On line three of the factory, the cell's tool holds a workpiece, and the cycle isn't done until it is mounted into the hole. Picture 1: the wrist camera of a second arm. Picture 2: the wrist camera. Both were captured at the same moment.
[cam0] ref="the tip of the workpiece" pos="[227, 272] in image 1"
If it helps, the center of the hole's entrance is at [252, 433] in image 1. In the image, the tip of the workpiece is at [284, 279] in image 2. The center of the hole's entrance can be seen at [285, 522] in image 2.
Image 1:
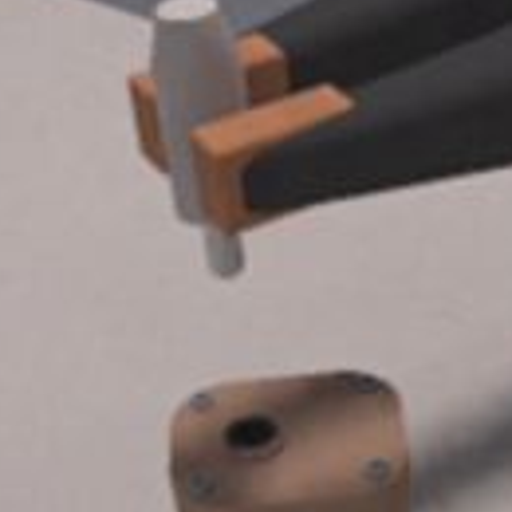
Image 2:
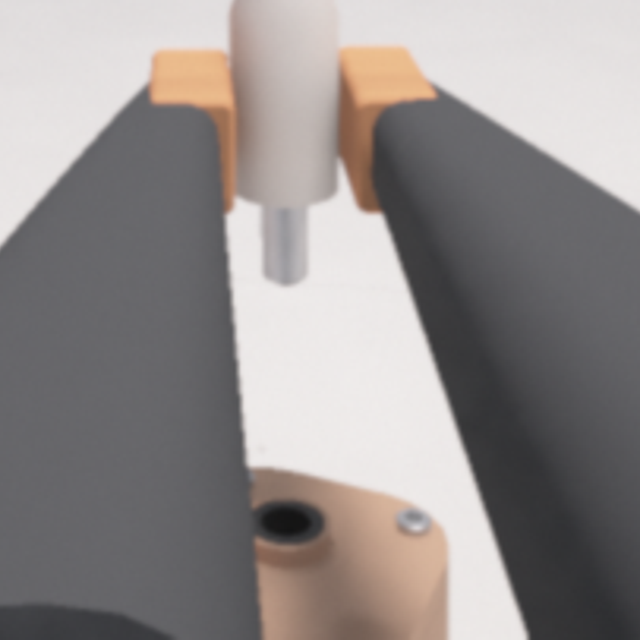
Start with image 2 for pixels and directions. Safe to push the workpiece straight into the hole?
Yes. It's lined up and straight, so guide it straight in.
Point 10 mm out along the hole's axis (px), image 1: [244, 384]
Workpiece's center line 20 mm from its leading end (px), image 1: [207, 144]
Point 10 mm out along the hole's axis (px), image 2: [285, 443]
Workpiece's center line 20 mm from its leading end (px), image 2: [284, 112]
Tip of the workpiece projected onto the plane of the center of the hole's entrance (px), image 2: [286, 522]
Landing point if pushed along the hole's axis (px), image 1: [252, 433]

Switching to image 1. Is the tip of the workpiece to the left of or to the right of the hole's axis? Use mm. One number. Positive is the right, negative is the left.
0
